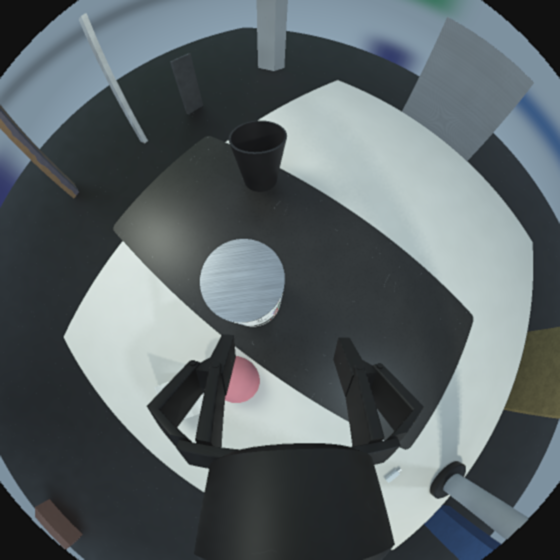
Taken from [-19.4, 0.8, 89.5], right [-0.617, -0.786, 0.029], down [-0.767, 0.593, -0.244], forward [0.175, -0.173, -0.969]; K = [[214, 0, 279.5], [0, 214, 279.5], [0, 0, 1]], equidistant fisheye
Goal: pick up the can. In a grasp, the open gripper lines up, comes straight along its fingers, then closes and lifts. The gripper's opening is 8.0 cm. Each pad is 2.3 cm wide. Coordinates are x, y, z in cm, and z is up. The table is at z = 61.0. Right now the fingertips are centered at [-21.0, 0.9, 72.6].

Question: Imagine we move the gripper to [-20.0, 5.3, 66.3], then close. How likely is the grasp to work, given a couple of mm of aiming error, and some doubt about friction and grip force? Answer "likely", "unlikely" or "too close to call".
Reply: unlikely

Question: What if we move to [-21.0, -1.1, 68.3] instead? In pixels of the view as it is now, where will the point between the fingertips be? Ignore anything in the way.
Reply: [299, 333]

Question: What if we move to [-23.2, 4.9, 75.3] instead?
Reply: [260, 411]

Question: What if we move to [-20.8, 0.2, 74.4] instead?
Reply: [293, 341]

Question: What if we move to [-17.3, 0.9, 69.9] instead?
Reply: [258, 314]
